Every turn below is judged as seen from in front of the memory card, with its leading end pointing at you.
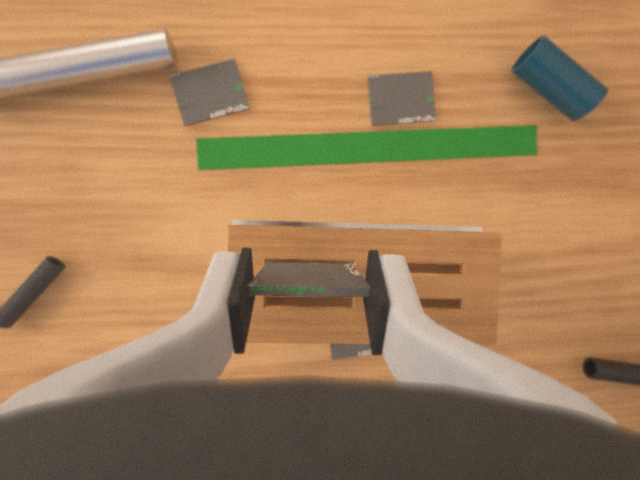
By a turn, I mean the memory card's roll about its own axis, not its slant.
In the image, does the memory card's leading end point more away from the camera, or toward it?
Away
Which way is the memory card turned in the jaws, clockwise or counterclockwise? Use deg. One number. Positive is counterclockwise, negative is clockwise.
0
